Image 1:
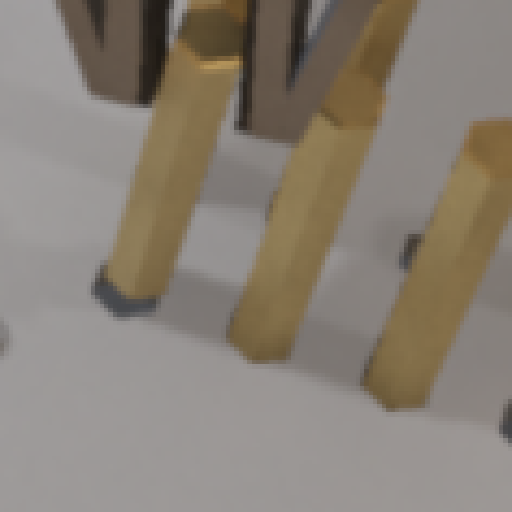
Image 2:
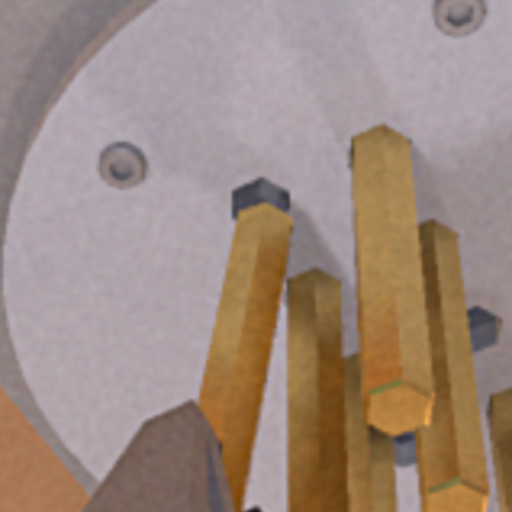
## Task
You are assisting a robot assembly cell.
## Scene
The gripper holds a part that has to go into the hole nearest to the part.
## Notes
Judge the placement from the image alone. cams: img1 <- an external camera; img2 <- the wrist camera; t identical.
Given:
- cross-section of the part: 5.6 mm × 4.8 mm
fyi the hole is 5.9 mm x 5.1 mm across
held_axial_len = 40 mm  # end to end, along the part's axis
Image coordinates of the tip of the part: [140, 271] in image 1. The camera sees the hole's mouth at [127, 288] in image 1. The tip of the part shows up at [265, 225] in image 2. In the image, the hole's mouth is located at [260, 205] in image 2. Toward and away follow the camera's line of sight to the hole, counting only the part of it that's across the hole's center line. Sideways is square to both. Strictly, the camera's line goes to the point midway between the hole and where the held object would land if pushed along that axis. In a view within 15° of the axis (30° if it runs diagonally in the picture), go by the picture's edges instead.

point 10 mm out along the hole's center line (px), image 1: [148, 221]
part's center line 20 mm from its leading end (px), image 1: [174, 160]
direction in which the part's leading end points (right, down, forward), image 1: [0.04, 0.44, 0.90]
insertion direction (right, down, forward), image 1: [0.00, 0.54, 0.84]
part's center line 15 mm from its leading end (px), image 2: [243, 340]
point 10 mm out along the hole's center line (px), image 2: [259, 273]
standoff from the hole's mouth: 2.6 mm
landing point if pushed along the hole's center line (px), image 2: [265, 208]
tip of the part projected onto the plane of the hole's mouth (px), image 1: [134, 288]
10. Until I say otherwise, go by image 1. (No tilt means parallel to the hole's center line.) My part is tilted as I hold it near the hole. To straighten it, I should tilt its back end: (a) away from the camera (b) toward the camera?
a
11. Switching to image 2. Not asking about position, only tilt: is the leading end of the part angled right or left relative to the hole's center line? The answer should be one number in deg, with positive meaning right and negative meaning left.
6.4
